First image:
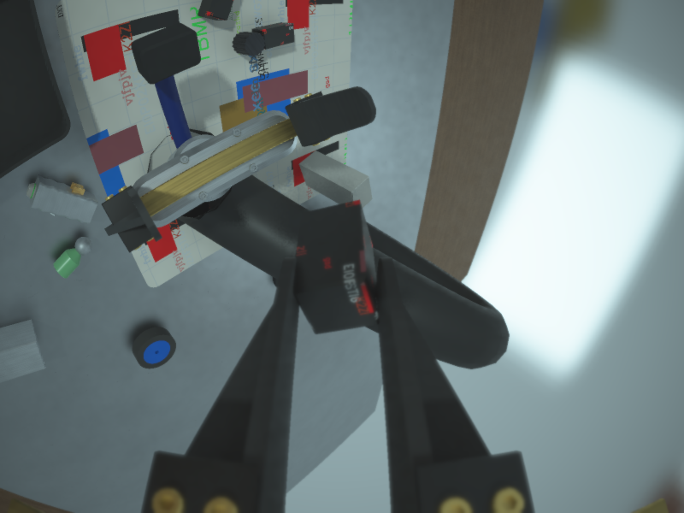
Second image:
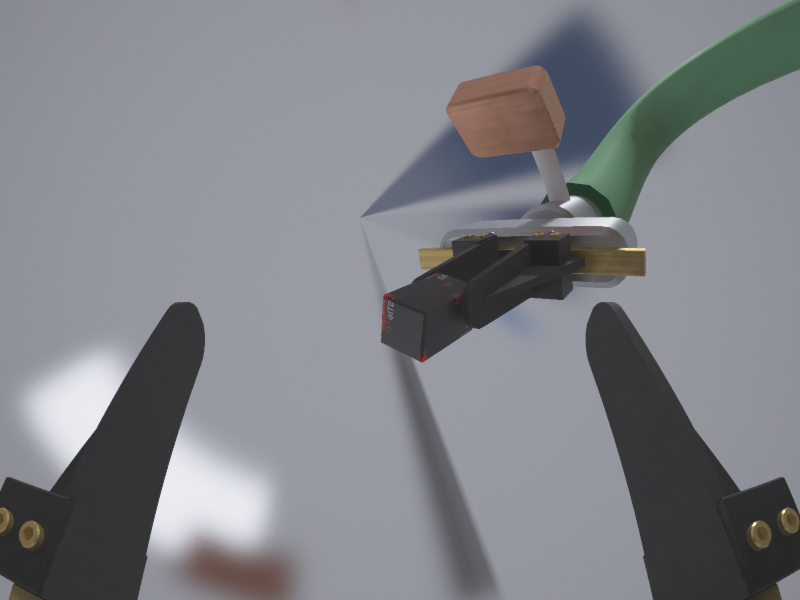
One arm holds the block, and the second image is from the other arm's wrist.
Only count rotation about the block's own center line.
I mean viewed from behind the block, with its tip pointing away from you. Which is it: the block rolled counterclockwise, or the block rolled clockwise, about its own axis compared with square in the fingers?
counterclockwise
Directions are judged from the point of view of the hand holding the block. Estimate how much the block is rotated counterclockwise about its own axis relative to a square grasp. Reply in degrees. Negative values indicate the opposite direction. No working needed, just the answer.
15
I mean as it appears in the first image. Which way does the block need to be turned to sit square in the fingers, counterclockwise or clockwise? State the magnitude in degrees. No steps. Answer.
15° clockwise
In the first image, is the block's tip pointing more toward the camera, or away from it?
away
